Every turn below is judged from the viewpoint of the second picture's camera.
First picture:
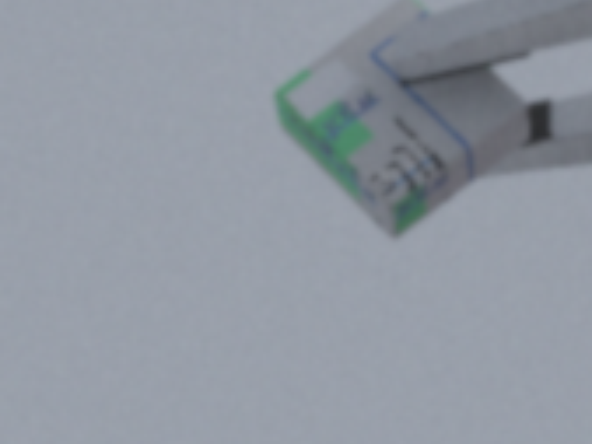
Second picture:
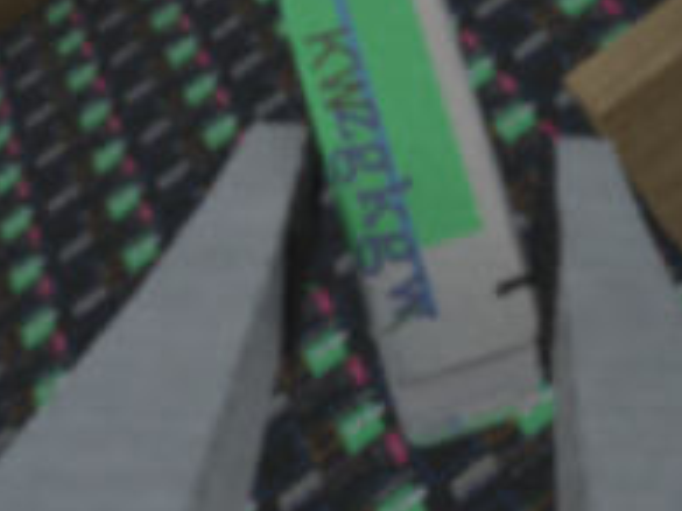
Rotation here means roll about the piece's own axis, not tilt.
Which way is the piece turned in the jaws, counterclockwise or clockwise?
counterclockwise
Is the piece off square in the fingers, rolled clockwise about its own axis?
no
